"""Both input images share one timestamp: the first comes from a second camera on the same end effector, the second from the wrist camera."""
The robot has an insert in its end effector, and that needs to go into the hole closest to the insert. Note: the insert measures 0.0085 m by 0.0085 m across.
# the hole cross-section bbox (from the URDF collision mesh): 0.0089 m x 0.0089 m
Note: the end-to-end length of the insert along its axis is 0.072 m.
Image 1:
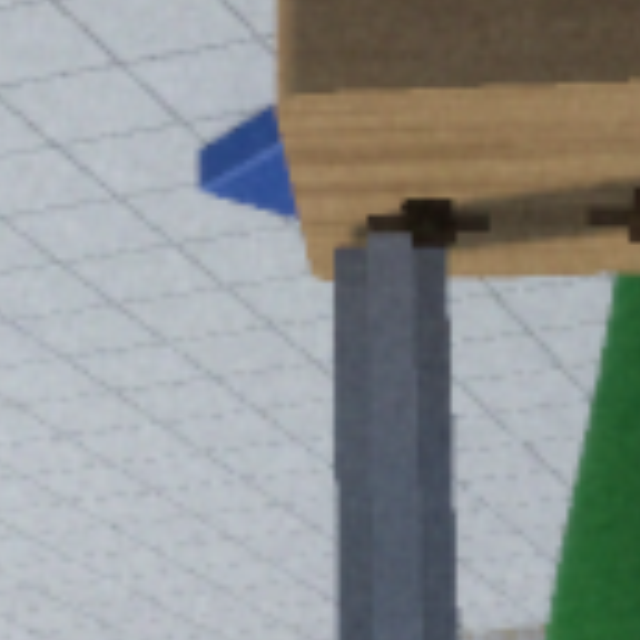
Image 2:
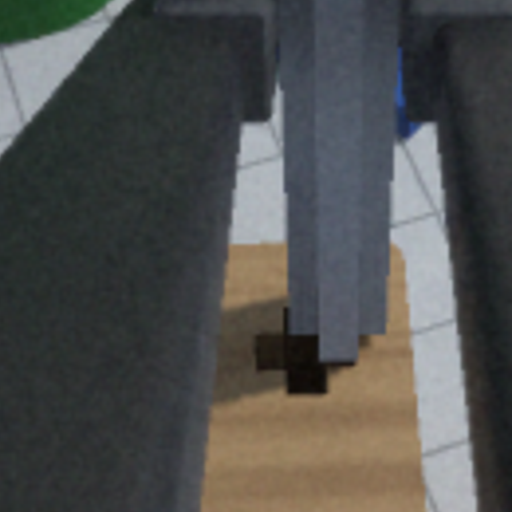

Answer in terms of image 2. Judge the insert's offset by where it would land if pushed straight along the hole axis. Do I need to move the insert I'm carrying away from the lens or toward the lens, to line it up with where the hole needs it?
I need to move it toward the lens.

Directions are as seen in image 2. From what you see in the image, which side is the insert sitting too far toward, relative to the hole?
The right

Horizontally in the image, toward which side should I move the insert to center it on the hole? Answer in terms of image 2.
The left.
